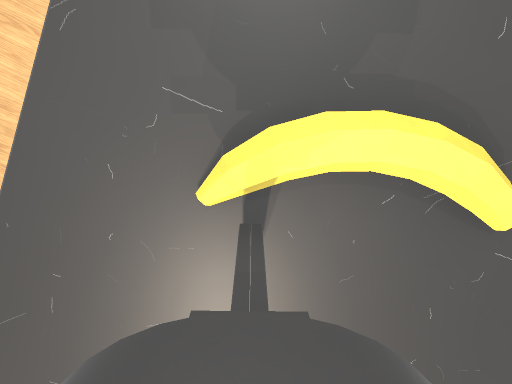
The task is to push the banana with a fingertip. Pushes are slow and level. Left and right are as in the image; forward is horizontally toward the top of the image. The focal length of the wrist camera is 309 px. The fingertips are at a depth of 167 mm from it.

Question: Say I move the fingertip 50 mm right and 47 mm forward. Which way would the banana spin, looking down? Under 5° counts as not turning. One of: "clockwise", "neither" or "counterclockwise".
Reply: clockwise

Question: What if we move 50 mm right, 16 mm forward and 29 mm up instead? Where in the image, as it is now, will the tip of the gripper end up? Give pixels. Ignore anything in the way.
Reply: (365, 237)

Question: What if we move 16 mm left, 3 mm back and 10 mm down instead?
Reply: (222, 237)

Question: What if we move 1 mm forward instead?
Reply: (250, 240)

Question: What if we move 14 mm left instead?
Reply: (225, 241)
